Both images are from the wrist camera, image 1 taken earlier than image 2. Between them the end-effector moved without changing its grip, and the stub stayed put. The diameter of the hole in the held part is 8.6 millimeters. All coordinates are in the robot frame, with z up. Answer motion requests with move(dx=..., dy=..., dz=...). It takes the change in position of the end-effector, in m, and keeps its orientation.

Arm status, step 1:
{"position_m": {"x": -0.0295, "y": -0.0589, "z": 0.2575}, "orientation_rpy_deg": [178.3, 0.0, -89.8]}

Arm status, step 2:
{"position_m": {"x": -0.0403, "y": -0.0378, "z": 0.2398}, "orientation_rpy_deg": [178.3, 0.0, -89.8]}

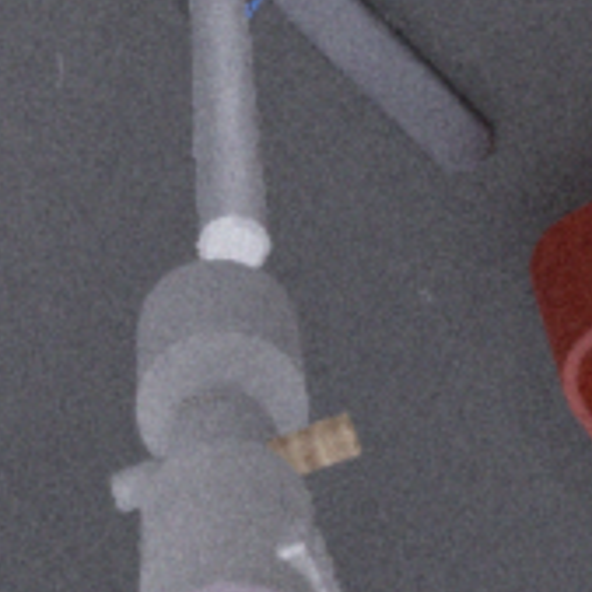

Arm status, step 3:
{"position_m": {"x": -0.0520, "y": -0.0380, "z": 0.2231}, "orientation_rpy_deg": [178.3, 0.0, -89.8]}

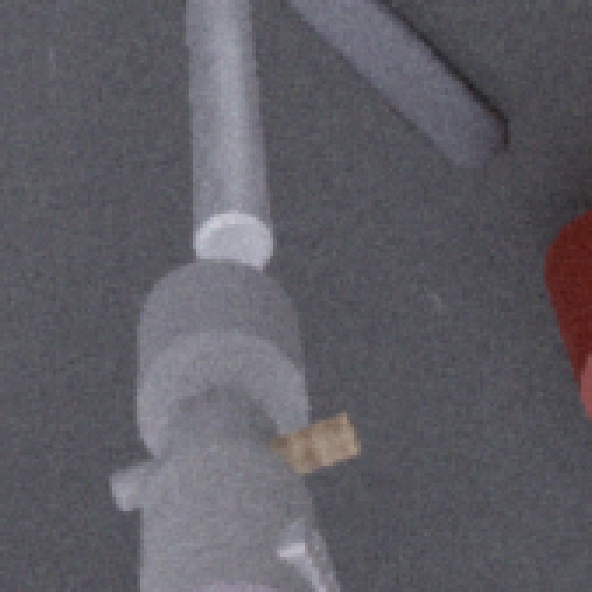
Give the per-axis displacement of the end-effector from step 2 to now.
{"x": -0.0117, "y": -0.0002, "z": -0.0167}
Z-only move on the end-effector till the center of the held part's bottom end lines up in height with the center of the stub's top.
move(dx=0.0000, dy=0.0000, dz=-0.0109)
